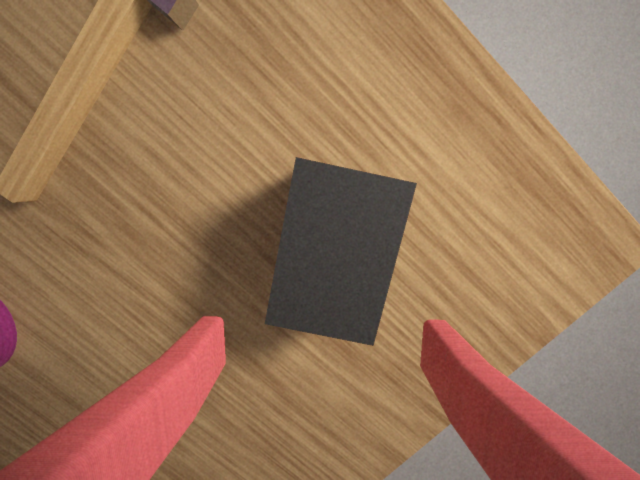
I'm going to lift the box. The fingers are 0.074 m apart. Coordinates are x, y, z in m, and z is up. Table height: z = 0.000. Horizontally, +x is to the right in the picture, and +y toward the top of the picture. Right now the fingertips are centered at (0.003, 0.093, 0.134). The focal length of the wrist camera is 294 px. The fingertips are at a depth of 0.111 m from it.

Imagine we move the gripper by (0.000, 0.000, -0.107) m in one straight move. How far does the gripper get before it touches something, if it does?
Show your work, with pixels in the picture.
Path of the gripper's tip: (322, 343) to (323, 265)
Height above the table: 0.134 m to 0.027 m
After 0.059 m, a finger hits the box at (390, 272).
Answer: About 0.059 m

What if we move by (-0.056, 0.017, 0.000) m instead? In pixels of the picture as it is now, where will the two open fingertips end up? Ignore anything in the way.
(71, 299) and (271, 302)

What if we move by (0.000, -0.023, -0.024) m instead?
(244, 361) and (402, 363)

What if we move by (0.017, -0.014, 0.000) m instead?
(270, 376) and (462, 379)

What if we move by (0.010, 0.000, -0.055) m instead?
(275, 290) and (408, 292)
